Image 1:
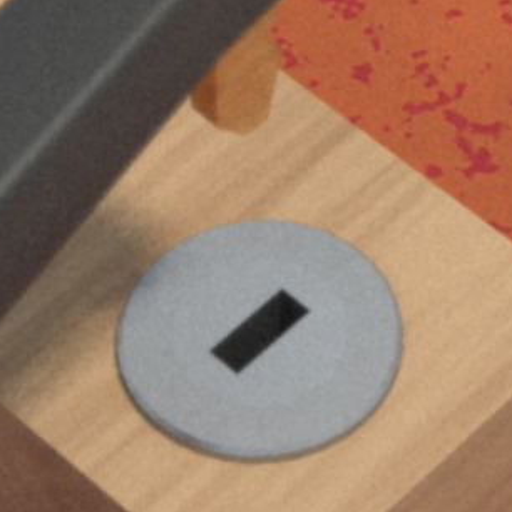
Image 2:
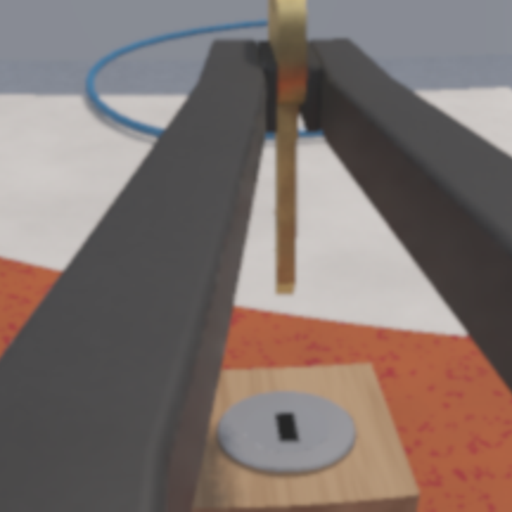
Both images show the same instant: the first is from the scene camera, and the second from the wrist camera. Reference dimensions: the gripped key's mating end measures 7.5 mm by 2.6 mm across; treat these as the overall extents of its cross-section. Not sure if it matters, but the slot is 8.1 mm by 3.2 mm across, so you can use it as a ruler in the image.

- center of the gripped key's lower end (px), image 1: (244, 117)
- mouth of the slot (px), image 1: (259, 331)
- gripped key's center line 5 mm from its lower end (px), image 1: (243, 70)
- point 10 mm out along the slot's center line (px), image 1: (253, 256)
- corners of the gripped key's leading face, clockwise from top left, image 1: (219, 115), (242, 98), (268, 118), (245, 135)
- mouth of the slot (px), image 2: (286, 427)
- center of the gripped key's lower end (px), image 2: (284, 292)
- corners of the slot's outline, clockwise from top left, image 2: (274, 413), (294, 412), (299, 441), (279, 442)
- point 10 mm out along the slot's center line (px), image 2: (289, 377)
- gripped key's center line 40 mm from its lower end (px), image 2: (285, 25)
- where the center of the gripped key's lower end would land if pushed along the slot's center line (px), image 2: (278, 423)
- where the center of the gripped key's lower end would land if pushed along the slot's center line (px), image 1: (260, 312)
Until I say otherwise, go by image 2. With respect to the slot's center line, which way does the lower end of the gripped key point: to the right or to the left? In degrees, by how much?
right, 1°
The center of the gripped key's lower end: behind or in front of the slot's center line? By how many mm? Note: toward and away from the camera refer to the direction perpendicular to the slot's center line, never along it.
behind, 1 mm
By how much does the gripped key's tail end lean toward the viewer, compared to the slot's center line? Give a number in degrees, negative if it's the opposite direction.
-4
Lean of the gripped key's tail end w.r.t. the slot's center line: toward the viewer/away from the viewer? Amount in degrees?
away, 4°
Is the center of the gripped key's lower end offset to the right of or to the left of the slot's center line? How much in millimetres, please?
left, 1 mm
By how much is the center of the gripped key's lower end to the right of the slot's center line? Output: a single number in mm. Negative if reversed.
-1
